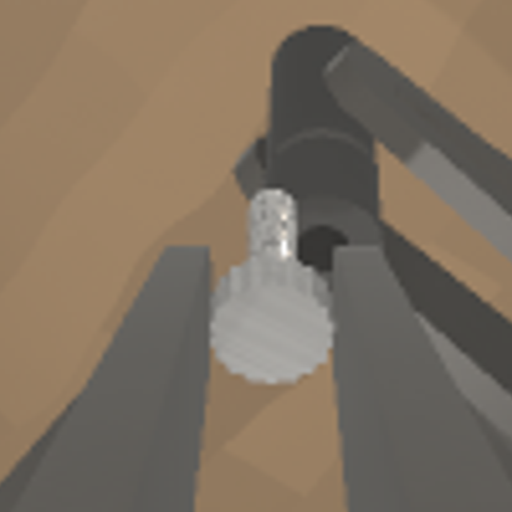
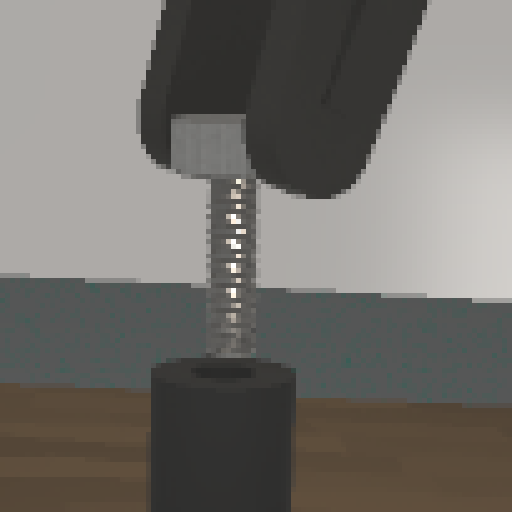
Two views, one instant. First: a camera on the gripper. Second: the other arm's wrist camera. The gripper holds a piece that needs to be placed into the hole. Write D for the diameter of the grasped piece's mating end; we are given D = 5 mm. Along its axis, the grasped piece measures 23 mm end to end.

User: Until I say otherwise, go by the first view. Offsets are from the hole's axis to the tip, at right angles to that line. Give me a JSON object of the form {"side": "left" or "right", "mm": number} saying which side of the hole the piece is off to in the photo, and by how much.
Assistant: {"side": "left", "mm": 5.4}
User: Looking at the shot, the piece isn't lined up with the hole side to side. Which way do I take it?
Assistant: Right
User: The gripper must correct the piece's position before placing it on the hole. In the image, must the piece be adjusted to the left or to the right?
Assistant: To the right
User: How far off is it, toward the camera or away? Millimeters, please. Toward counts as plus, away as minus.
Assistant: +5.4 mm
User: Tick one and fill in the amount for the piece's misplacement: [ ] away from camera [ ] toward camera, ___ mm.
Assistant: Toward camera, 5.4 mm
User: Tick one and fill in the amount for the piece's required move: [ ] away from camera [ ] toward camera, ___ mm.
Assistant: Away from camera, 5.4 mm
